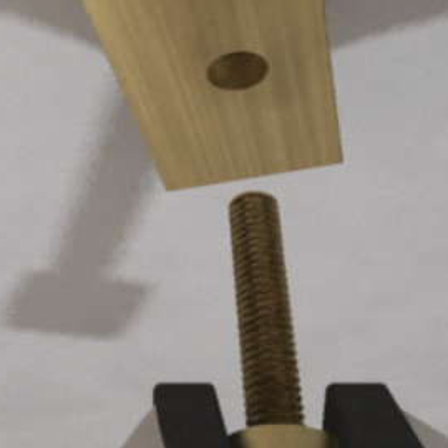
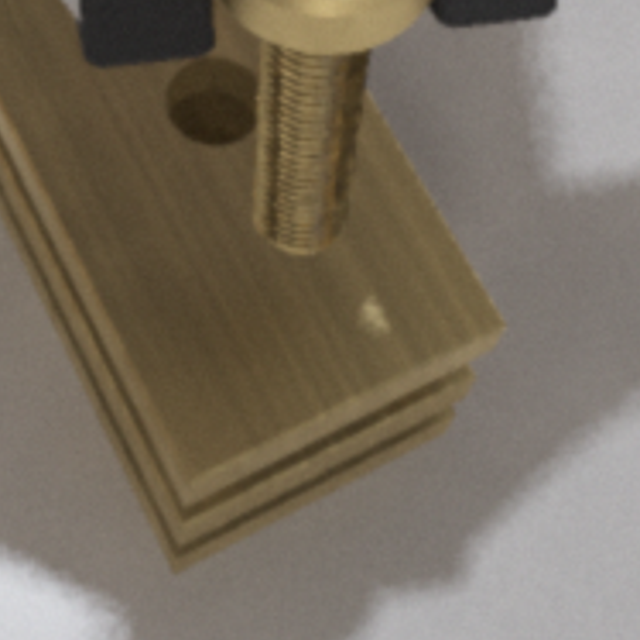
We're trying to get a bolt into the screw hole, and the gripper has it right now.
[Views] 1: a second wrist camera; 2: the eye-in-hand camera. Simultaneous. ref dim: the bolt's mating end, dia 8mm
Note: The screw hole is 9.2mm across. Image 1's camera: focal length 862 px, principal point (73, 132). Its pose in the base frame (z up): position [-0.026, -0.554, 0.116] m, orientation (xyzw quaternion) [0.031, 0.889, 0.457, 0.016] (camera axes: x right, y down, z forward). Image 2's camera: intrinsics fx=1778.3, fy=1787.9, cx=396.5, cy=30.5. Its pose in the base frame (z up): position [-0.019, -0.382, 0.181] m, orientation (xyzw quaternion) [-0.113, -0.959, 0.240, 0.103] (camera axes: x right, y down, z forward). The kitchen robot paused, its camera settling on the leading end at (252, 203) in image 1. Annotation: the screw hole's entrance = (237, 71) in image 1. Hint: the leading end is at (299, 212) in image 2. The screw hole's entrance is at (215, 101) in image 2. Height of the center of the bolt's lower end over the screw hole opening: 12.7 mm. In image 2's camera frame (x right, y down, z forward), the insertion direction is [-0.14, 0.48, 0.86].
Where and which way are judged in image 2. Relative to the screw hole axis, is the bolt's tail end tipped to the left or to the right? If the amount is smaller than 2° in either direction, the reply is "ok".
left
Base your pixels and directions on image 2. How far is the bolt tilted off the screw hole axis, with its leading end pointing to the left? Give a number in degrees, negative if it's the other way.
-3
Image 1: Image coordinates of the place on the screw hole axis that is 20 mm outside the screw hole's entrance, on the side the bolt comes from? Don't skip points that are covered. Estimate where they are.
(253, 184)
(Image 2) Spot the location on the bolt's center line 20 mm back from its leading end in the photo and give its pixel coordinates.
(311, 91)
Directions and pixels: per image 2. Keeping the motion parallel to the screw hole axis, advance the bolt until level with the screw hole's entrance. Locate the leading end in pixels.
(285, 269)
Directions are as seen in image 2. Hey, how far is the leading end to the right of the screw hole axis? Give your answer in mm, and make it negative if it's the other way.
9
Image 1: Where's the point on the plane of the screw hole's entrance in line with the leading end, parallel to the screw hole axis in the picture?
(243, 138)
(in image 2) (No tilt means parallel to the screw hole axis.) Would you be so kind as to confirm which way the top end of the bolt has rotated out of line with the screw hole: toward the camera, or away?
Away
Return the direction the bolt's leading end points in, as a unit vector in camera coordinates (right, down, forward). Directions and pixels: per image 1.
[0.05, -0.78, 0.63]
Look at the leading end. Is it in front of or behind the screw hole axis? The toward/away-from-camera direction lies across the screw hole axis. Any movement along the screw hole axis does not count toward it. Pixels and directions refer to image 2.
in front
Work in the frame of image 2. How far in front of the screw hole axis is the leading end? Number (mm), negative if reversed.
15
